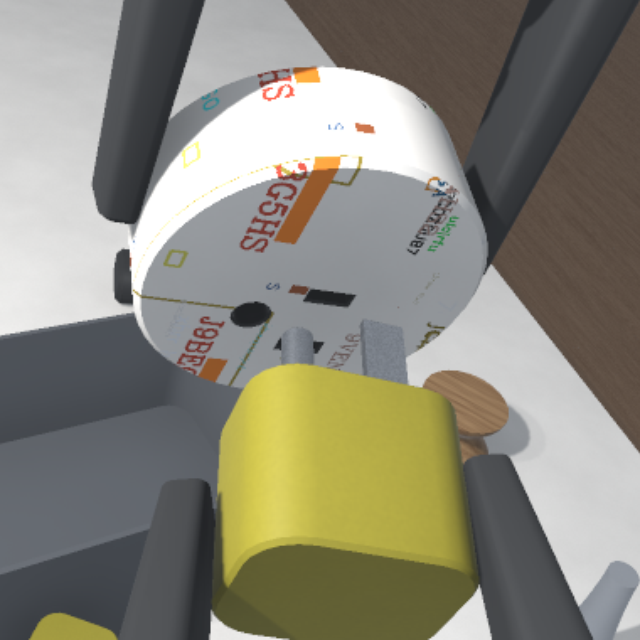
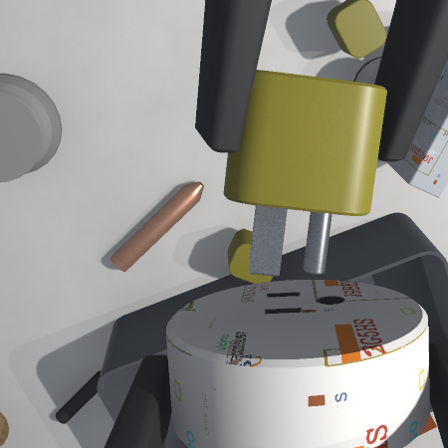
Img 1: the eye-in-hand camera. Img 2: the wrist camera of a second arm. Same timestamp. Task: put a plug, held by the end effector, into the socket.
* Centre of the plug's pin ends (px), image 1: (333, 343)
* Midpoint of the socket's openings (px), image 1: (284, 319)
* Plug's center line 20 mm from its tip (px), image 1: (338, 456)
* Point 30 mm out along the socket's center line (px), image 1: (316, 487)
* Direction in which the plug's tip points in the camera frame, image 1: [-0.03, -0.69, 0.72]
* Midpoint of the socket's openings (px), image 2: (305, 301)
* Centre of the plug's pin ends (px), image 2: (286, 269)
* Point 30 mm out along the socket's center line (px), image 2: (299, 171)
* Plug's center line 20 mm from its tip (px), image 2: (298, 179)
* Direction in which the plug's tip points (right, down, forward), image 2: [-0.12, 0.99, 0.12]
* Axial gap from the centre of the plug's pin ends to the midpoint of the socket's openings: 9 mm
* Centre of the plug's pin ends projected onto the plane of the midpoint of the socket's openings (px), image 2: (288, 311)
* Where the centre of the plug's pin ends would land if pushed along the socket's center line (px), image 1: (323, 295)

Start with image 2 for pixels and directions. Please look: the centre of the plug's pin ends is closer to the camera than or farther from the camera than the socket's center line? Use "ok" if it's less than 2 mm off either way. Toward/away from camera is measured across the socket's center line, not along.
Closer

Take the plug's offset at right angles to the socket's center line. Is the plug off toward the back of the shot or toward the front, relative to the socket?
Toward the front

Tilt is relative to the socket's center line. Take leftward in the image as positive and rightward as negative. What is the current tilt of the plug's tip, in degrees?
10°

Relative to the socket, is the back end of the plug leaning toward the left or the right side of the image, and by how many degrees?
Toward the right side, 10 degrees

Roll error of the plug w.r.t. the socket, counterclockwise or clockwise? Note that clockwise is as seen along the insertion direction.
Counterclockwise

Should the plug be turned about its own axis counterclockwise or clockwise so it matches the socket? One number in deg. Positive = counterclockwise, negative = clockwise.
-3

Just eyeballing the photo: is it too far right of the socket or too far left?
It's too far left.

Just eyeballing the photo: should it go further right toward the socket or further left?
It should go further right.

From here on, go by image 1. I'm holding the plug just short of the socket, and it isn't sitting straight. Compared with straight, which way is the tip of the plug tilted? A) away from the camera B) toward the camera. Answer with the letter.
A
